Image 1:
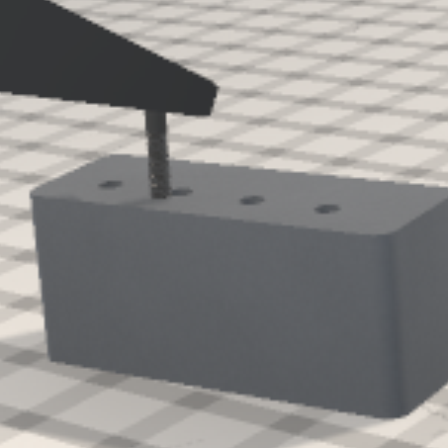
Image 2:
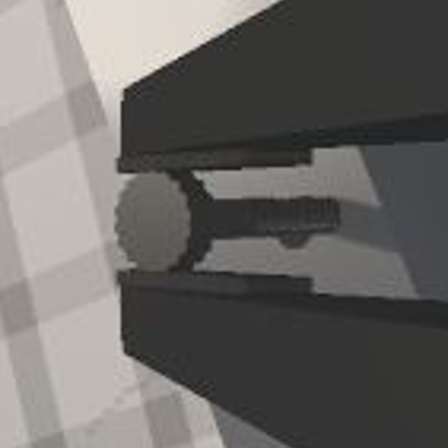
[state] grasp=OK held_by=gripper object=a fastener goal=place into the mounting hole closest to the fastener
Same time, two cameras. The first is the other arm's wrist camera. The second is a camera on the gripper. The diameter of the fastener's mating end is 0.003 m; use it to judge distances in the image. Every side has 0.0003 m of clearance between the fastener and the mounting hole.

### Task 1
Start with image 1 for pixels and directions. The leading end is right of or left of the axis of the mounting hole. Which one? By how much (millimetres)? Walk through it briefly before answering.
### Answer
Leading end at (161, 196), mounting hole at (179, 192)
Gap along the axis ≈ 0.4 mm
Pushed straight in, it lands at (161, 199)
Its miss has a component of 18.8 px left
Scale that way ≈ 7.35 px/mm
Offset = 18.8 / 7.35 = 2.6 mm
=> left, 2.6 mm
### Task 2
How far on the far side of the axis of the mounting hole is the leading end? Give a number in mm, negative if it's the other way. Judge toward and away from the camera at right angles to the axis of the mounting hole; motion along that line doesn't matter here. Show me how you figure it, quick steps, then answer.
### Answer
Image 1: leading end at (161, 196), mounting hole at (179, 192)
Image 2: leading end at (326, 215), mounting hole at (293, 225)
Let g be the gap along the axis, d the offset away from image 1's camera, and s the offset to the right in image 1
s ≈ -2.6 mm
In image 1 it looks -0.3 mm out along the axis: 0.96 g + 0.29 d = -0.3
In image 2 it looks -0.7 mm across the axis (down is positive): 0.88 d - 0.48 s = -0.7
Solving: g = 0.4 mm, d = -2.2 mm
=> -2.2
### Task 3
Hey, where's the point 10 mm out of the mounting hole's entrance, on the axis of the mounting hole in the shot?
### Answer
(173, 122)
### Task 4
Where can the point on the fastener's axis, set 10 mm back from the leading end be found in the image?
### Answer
(156, 124)
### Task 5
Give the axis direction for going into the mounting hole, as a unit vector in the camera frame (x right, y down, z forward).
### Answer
[0.08, 0.97, 0.22]
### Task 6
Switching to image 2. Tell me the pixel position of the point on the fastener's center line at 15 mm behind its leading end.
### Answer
(182, 220)
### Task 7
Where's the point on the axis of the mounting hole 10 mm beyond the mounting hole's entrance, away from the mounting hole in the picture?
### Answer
(204, 225)
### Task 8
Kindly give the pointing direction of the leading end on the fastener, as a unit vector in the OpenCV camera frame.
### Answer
[0.82, -0.03, 0.57]
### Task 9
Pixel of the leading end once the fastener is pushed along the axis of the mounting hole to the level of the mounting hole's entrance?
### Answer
(330, 215)
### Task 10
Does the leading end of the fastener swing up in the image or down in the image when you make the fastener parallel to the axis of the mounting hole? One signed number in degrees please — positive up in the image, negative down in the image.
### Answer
-1
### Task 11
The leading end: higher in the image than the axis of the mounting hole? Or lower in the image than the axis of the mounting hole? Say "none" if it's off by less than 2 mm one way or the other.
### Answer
none
